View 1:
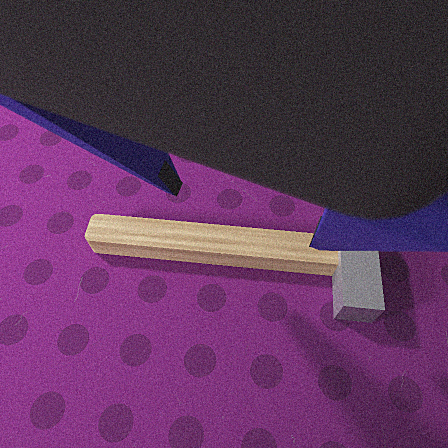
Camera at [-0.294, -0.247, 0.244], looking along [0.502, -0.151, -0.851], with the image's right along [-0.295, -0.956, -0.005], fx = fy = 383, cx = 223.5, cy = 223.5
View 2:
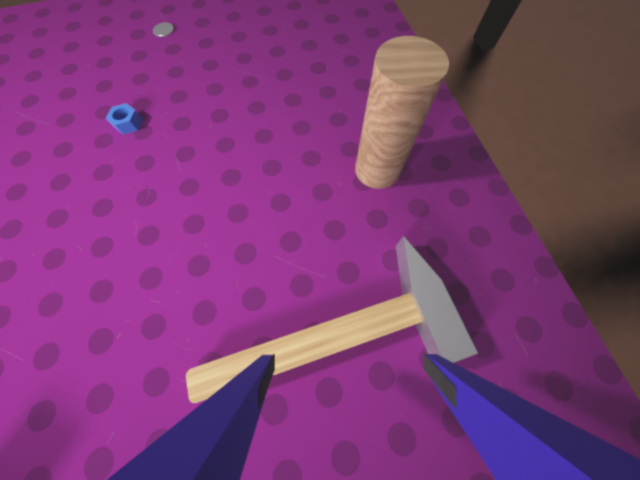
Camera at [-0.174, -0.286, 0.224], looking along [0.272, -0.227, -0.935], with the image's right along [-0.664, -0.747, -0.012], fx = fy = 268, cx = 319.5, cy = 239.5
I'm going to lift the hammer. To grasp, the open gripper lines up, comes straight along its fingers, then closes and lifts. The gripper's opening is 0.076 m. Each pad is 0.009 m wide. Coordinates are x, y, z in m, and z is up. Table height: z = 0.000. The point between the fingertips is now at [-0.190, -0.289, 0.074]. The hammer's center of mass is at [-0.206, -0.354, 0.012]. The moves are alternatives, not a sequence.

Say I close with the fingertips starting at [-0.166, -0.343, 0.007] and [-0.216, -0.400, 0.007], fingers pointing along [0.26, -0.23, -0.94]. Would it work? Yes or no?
Yes

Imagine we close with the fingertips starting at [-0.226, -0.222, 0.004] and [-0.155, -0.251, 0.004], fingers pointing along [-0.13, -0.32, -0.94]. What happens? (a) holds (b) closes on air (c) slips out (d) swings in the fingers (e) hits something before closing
e

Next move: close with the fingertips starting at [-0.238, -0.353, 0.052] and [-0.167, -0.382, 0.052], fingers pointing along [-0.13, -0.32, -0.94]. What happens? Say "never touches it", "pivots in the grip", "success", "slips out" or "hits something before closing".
never touches it

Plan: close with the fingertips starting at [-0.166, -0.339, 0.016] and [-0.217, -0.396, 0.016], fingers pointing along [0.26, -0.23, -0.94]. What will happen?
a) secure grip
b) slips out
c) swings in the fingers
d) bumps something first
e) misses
a

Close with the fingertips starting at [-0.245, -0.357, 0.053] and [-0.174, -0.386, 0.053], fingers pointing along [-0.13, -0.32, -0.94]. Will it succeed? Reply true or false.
false

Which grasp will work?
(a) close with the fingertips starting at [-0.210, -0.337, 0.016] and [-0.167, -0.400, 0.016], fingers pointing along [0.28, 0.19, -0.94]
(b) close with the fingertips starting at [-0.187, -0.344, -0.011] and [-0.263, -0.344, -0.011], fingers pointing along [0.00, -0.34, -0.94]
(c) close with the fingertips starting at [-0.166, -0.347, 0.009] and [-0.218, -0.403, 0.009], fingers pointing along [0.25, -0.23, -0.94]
(c)

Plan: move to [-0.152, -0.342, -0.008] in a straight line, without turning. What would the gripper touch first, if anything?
The hammer
